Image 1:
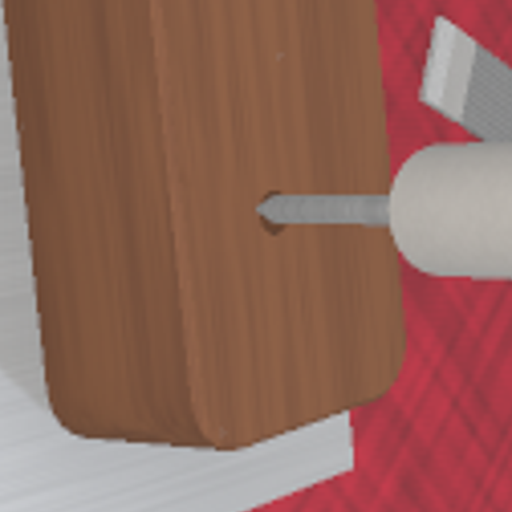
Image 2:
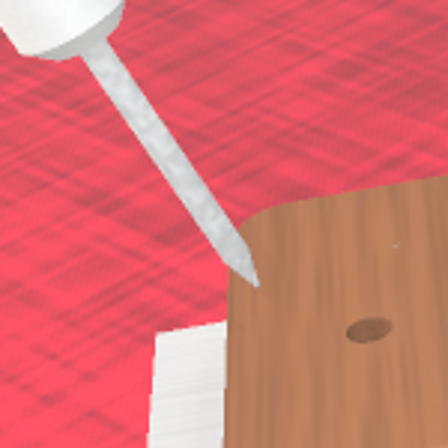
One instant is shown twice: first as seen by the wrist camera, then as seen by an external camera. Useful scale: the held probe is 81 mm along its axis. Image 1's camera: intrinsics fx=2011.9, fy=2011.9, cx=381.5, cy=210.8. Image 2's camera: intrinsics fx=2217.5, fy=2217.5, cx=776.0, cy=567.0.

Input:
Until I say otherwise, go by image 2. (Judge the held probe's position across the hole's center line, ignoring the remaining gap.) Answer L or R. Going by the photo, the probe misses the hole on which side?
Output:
L
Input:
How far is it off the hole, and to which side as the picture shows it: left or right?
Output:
9.0 mm to the left
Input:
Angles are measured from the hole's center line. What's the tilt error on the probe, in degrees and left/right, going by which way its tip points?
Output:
17° right
